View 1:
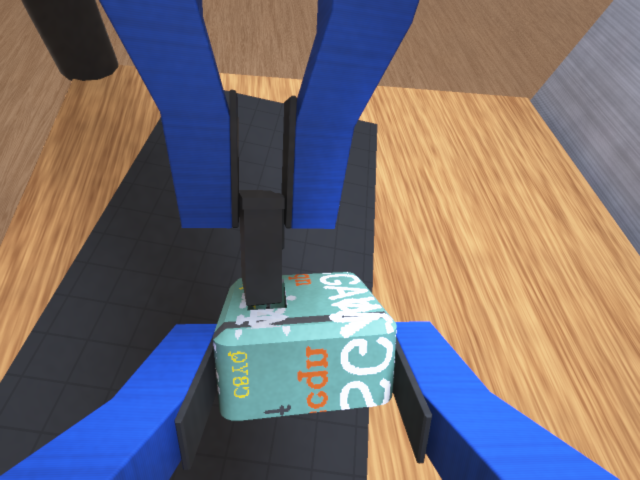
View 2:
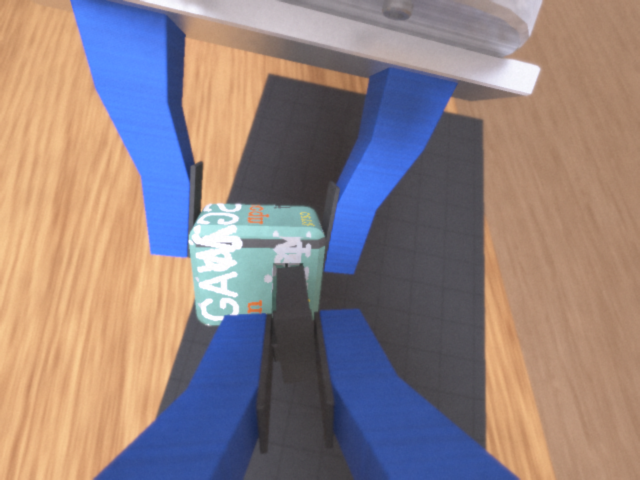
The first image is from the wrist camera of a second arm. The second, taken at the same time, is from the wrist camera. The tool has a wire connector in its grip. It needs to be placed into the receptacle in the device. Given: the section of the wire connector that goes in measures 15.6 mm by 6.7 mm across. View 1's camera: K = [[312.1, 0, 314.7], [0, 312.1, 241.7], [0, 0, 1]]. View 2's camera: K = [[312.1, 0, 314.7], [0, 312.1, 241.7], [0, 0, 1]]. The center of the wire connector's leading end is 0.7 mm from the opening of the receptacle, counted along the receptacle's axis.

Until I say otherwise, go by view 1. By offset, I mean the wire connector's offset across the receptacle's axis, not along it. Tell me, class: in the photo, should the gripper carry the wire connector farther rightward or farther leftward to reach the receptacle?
It should carry it farther rightward.
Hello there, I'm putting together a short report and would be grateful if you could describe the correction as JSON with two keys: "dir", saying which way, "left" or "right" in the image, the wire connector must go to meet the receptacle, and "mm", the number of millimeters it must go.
{"dir": "right", "mm": 1.6}
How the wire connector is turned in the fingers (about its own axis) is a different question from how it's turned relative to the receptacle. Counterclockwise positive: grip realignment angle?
-4.2°
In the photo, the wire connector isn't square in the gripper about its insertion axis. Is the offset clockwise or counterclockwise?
Counterclockwise
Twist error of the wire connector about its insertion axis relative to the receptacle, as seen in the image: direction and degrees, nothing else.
counterclockwise 8.3°
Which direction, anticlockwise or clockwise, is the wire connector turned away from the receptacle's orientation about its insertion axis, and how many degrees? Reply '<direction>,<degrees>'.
anticlockwise,8.3
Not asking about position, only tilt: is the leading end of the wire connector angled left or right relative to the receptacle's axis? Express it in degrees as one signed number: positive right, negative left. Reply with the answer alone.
-1.7
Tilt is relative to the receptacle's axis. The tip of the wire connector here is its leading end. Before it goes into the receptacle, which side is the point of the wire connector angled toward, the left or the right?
It's angled toward the left.
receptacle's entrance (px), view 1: (267, 292)
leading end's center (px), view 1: (259, 290)
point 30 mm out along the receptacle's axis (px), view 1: (261, 146)
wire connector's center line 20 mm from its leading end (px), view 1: (258, 195)
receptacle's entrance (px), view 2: (286, 290)
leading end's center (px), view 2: (293, 292)
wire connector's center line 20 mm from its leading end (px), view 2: (297, 350)
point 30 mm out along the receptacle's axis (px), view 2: (295, 391)
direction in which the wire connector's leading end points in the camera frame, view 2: [-0.10, -0.44, 0.89]
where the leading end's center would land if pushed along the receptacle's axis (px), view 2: (293, 290)
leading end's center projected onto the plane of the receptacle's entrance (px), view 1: (259, 292)
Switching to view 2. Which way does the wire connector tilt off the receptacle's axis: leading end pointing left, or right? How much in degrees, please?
right, 1.7 deg
